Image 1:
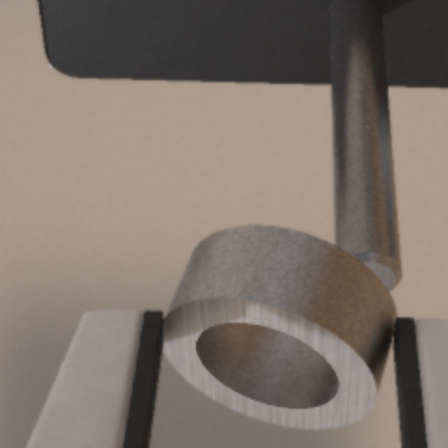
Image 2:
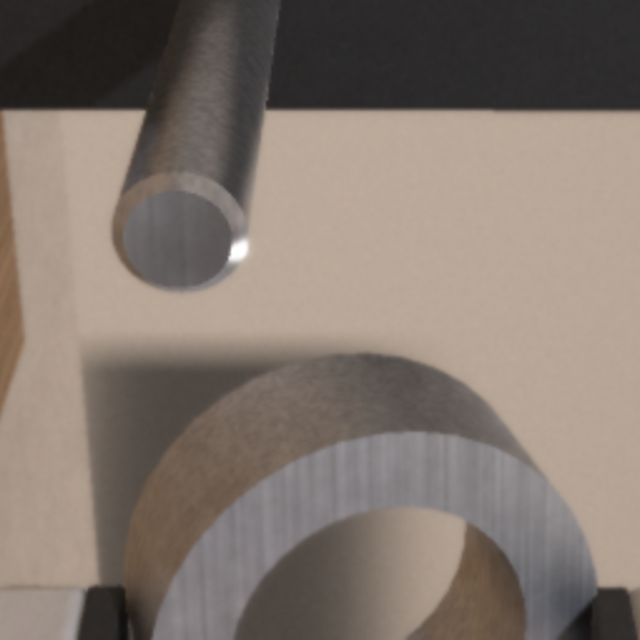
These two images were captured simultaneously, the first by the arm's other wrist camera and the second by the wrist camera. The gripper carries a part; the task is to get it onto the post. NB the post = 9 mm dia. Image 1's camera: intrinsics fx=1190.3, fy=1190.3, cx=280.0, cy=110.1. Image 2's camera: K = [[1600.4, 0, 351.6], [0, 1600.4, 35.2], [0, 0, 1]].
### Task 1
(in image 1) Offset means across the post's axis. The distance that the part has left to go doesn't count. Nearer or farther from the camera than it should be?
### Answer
nearer
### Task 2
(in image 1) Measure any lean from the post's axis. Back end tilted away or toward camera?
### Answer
away
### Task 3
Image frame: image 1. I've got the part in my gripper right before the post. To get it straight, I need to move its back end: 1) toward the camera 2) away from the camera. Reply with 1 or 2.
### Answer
1
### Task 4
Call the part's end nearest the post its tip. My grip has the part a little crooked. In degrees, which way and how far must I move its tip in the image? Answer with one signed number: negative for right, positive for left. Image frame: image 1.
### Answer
16°
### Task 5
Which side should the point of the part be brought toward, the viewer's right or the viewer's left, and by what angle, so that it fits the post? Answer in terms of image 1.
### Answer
The viewer's left, 16°
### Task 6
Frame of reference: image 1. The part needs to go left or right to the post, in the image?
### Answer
Right
